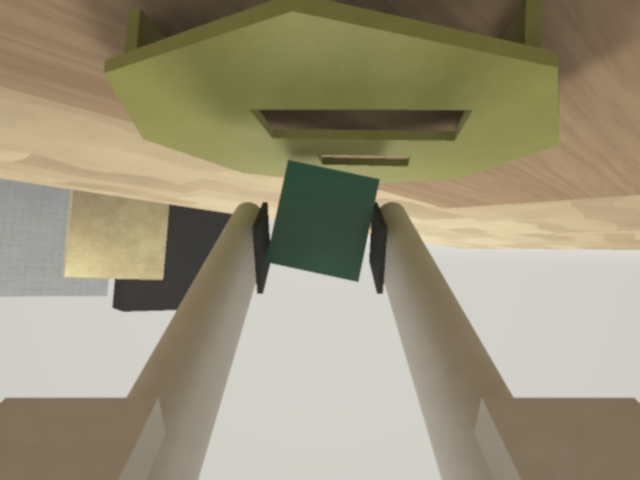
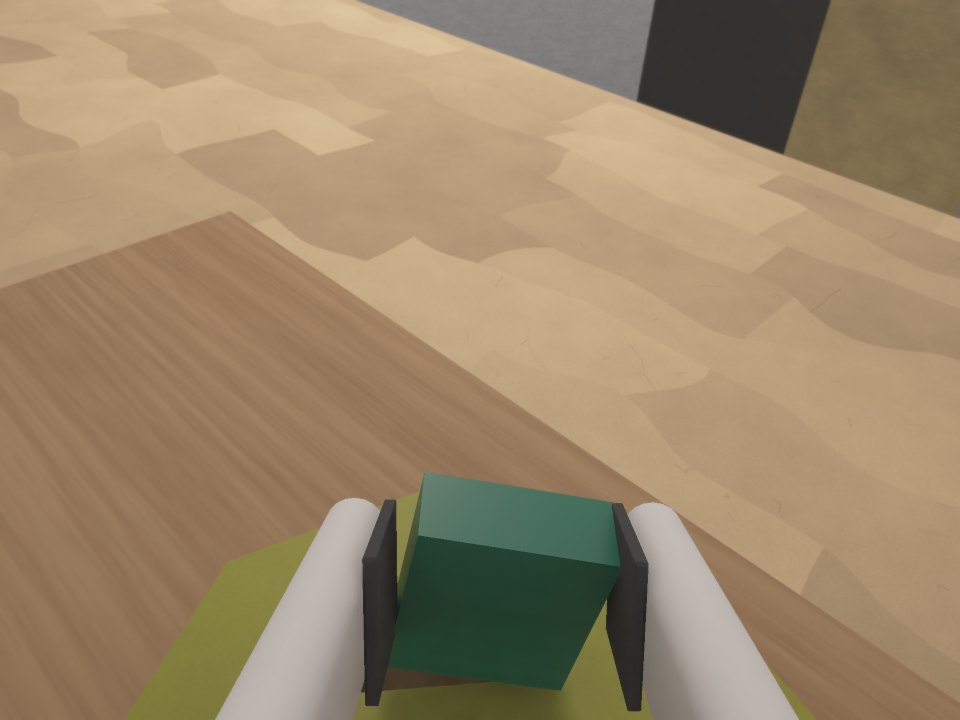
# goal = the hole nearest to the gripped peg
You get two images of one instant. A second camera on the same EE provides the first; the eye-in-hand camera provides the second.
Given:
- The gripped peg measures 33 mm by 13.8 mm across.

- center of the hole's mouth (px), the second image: [417, 654]
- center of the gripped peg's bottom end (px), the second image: [474, 645]

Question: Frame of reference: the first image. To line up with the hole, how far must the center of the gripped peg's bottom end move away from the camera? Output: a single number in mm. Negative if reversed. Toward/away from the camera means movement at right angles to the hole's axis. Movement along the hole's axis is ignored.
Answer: 2
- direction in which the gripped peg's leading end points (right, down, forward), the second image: [-0.21, 0.78, 0.59]

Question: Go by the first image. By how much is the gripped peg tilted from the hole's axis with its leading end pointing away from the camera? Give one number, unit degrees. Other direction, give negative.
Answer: 0

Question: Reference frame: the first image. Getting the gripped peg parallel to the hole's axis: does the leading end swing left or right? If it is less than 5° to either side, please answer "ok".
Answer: left

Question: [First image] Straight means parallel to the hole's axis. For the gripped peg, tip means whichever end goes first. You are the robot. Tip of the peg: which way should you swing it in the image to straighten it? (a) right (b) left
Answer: b
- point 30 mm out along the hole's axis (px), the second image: [419, 556]
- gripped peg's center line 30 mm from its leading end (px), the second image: [511, 544]
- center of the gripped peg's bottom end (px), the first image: [333, 173]
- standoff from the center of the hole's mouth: 6 mm
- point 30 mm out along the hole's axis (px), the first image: [359, 241]
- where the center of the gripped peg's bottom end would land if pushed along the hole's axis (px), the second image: [473, 662]
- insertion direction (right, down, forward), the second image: [-0.06, 0.79, 0.62]
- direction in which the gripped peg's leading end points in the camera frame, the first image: [0.21, -0.98, 0.05]
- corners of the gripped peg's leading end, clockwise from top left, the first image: [287, 159], [380, 179], [374, 186], [290, 168]
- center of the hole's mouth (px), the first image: [363, 160]
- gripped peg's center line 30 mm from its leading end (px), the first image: [316, 253]

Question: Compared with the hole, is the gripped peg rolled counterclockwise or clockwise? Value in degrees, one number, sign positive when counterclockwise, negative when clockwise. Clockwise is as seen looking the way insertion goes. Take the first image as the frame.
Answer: -8
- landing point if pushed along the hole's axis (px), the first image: [334, 158]
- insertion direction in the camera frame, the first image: [0.06, -1.00, 0.07]

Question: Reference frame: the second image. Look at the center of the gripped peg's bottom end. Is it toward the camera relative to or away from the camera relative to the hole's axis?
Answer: toward
